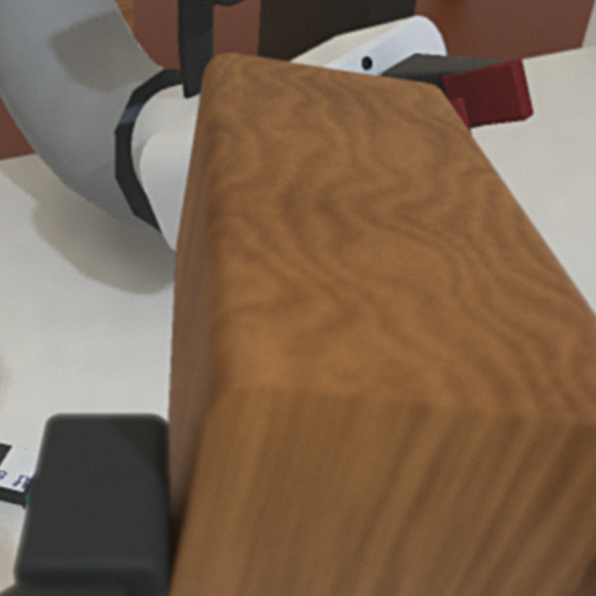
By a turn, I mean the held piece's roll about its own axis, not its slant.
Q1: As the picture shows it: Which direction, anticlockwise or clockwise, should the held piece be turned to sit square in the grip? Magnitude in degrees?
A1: 9 degrees anticlockwise
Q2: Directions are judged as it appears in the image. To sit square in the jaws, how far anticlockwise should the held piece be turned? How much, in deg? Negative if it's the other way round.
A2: +9
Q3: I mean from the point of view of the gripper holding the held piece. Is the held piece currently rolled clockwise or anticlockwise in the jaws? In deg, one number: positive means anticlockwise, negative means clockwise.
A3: -9
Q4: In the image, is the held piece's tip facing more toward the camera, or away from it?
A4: Away
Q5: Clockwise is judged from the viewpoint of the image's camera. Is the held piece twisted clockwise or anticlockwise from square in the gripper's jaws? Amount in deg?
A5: 9 degrees clockwise
